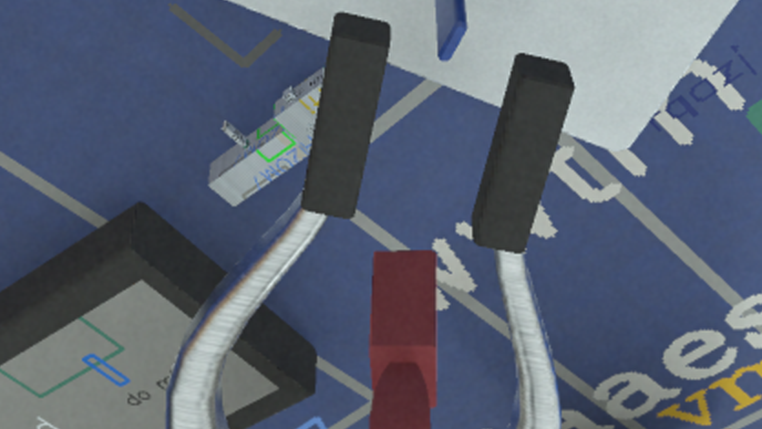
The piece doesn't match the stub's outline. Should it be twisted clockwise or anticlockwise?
clockwise
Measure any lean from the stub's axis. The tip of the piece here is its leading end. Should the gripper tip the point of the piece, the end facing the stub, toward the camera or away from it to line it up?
Away from it
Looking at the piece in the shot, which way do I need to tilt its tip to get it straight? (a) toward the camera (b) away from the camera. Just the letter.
b
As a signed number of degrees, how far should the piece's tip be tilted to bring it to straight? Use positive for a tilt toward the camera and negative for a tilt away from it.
-4°
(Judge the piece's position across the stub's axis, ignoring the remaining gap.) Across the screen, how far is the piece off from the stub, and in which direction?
8.1 mm to the left
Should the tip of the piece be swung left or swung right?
It should be swung left.
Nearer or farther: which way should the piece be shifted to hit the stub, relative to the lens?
Nearer
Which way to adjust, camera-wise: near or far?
Near.
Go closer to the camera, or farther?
Closer.
